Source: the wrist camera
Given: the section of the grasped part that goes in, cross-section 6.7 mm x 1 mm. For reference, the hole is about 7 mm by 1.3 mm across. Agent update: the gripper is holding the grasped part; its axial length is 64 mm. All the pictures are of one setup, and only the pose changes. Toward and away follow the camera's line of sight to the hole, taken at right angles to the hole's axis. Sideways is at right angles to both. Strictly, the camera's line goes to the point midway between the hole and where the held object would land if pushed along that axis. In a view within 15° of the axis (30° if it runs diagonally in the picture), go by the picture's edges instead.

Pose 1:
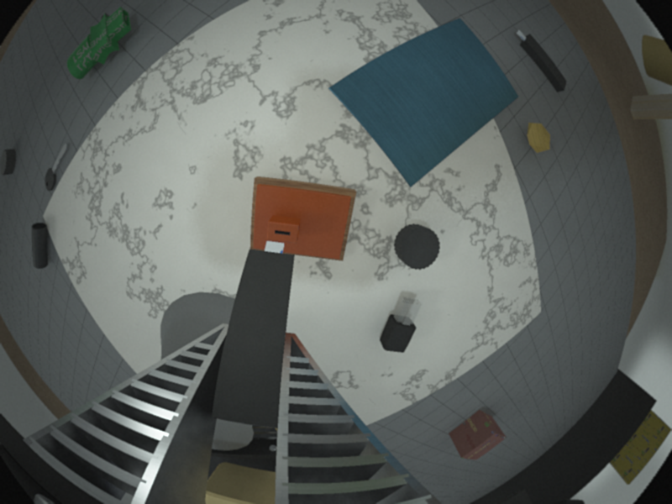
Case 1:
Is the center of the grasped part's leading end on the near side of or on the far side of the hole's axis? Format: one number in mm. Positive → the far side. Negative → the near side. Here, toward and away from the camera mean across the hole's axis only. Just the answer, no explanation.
-3.5

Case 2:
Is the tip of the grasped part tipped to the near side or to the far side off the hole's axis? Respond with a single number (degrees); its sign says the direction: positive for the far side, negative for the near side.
-21
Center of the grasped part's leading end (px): (275, 243)

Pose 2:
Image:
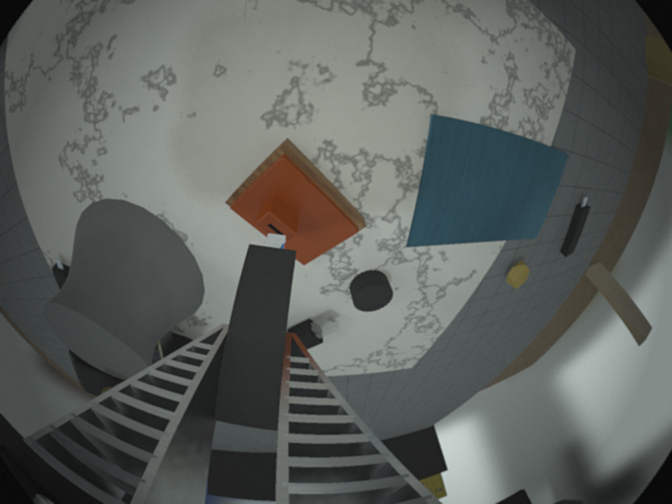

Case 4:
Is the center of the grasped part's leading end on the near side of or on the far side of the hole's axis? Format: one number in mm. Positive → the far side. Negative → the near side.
-2.5

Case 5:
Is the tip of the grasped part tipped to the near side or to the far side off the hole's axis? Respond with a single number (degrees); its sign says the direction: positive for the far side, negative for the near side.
-10
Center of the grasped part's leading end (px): (277, 235)

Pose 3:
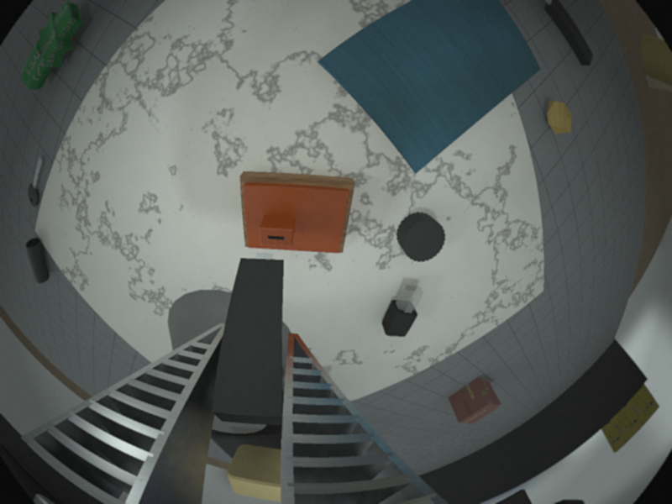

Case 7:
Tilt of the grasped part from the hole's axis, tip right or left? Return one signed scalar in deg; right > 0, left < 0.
-4
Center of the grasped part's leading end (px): (264, 253)

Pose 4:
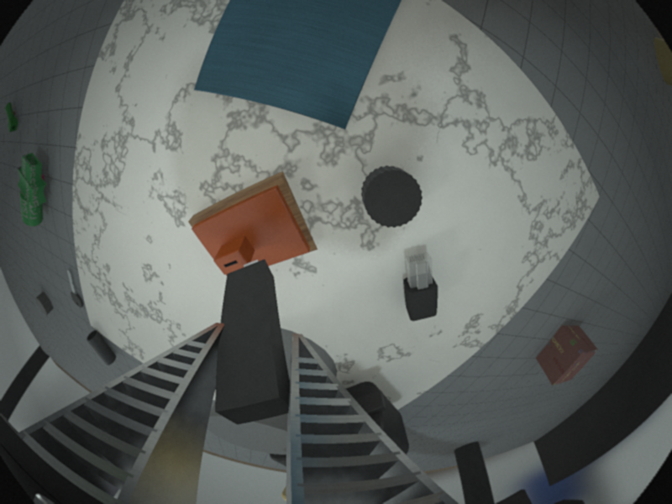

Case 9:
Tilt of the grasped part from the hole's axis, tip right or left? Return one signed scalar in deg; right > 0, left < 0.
-8

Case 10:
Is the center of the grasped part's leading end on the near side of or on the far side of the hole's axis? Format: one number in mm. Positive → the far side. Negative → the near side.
-7.5

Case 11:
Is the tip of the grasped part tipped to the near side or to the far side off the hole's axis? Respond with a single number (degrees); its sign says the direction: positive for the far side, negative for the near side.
11
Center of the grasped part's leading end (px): (251, 263)

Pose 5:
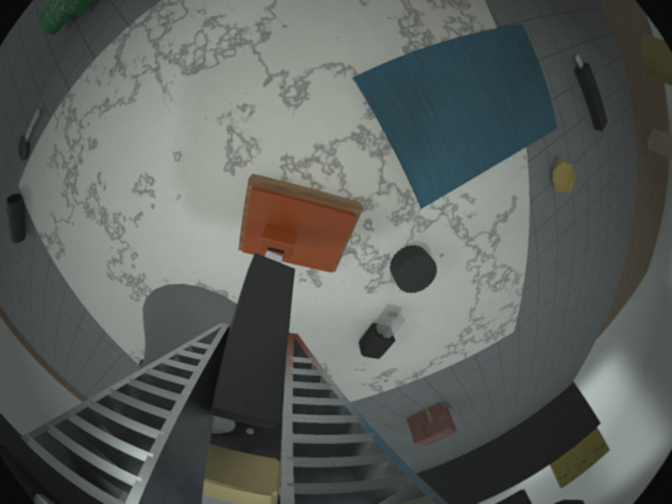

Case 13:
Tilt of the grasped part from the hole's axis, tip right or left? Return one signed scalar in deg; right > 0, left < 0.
0

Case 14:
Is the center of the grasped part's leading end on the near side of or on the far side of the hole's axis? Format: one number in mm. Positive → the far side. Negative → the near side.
-2.2

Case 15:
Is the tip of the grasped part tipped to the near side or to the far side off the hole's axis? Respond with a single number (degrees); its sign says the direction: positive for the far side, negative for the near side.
0
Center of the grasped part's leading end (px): (274, 254)

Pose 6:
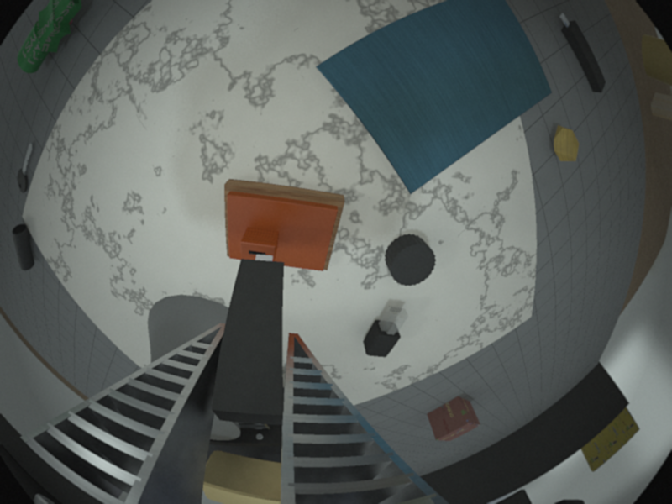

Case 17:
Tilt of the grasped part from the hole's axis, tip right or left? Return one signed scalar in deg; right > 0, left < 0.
-4

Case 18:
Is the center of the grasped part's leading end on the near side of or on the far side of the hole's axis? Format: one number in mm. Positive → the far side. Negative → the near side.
-1.9

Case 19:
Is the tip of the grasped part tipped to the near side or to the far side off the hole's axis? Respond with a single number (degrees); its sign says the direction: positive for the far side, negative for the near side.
3
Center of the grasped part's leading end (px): (264, 256)
